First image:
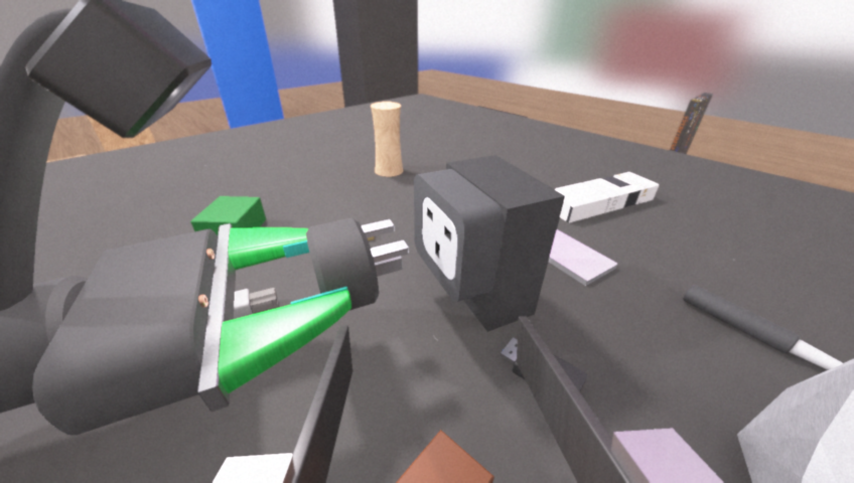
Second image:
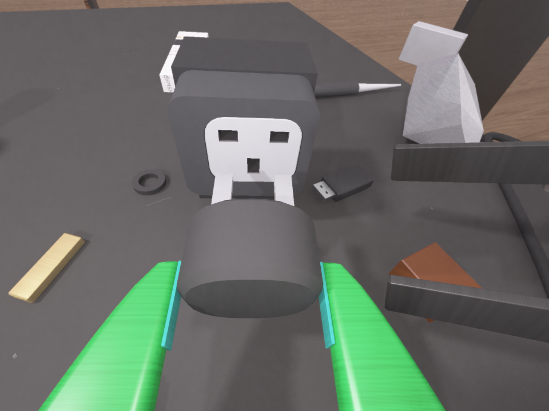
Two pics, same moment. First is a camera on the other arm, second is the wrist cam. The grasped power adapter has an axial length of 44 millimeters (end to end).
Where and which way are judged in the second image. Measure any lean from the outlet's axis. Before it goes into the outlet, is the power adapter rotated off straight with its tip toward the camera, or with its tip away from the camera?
It's rotated with its tip toward the camera.
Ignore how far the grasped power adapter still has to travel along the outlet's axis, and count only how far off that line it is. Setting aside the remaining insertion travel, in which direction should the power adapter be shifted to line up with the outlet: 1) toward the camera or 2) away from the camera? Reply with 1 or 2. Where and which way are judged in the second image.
1
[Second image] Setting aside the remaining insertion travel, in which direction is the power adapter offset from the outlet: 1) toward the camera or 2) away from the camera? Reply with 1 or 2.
2
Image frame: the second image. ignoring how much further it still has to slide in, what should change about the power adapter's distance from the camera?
make it closer
